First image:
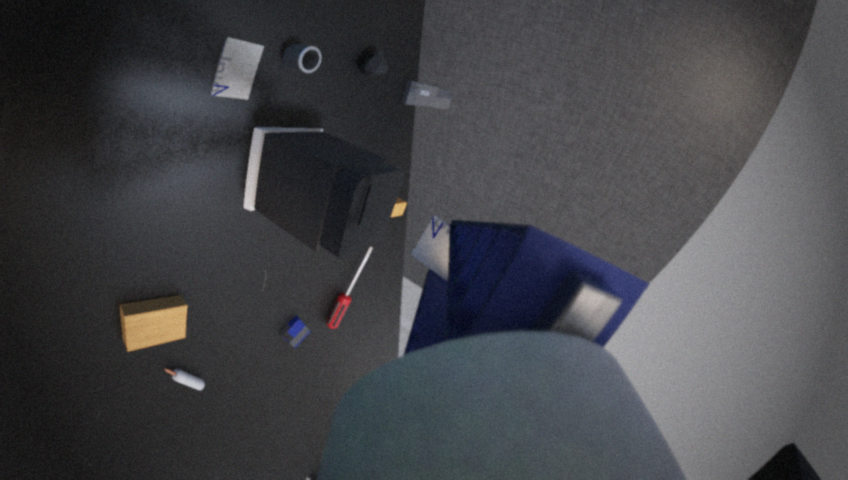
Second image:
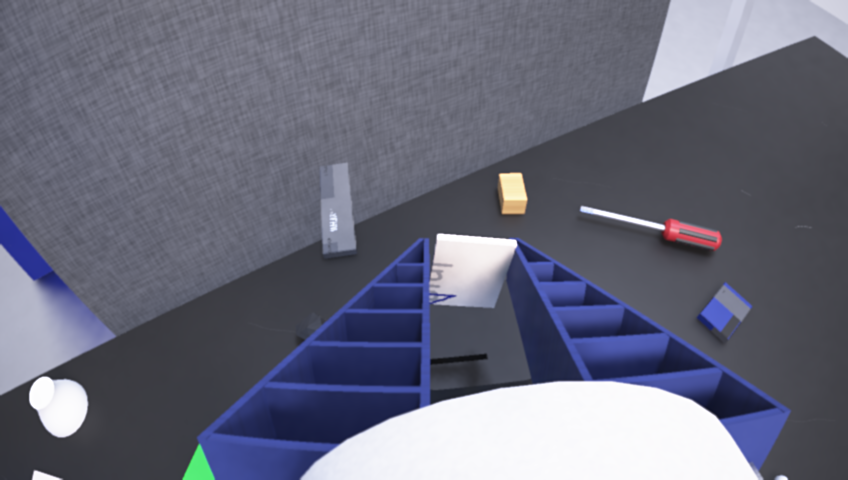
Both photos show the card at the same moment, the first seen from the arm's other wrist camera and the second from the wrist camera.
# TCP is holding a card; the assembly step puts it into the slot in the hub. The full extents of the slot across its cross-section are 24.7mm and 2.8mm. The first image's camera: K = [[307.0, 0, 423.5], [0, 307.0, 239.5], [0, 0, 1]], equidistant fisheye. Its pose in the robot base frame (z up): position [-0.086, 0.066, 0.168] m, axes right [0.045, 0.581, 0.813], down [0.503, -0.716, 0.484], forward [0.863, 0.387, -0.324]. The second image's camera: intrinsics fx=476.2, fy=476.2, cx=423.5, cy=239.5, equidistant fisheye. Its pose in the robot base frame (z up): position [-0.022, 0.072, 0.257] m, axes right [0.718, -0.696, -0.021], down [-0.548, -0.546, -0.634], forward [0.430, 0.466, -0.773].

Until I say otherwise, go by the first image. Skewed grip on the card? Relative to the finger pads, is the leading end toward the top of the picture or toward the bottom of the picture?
up
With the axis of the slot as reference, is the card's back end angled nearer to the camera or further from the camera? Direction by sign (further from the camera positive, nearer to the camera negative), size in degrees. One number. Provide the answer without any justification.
2
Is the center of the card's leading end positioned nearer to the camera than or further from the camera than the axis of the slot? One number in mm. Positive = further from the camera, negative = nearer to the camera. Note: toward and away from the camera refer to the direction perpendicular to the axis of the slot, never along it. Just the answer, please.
1.0
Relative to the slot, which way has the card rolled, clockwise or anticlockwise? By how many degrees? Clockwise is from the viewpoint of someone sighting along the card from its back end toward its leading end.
clockwise, 5°
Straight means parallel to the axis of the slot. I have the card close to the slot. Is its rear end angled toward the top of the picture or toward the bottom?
Bottom
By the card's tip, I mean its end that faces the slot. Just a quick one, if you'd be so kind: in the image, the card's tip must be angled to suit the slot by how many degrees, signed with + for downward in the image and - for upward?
+8°
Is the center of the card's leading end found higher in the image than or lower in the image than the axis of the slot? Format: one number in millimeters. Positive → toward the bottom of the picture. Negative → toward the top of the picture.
-0.4
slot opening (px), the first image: (364, 205)
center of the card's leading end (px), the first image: (422, 235)
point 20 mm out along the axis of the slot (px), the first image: (395, 221)
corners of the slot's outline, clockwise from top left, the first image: (369, 184), (371, 183), (360, 224), (357, 225)
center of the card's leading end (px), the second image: (460, 303)
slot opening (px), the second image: (457, 359)
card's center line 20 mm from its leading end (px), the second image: (470, 266)
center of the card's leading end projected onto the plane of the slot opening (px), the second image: (457, 357)
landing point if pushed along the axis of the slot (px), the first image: (365, 204)
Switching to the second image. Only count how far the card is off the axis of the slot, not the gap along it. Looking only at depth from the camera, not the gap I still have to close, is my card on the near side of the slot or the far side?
It's on the far side.
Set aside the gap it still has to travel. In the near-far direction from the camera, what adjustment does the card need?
Move it nearer the camera.
